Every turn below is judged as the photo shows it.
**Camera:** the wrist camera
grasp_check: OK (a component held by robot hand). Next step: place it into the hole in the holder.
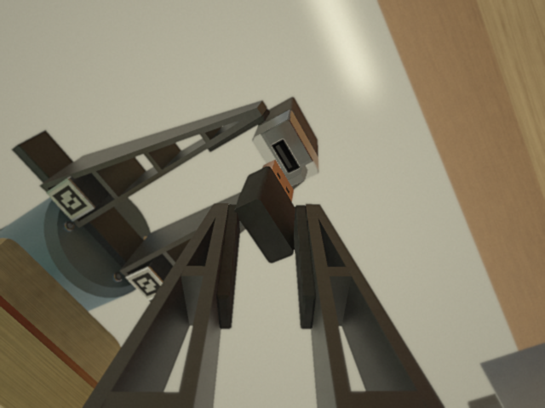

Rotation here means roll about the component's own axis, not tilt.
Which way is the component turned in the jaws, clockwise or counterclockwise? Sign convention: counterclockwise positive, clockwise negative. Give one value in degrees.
31
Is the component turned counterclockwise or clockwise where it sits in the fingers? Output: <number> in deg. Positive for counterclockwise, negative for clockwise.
31
